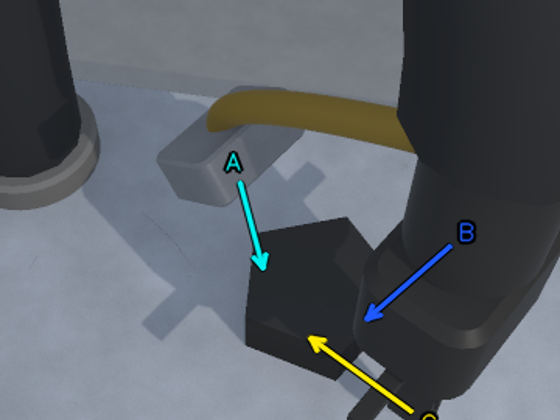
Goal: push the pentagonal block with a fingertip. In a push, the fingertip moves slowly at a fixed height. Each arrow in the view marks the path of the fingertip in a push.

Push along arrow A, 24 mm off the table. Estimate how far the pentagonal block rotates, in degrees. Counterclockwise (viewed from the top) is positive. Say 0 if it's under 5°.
23
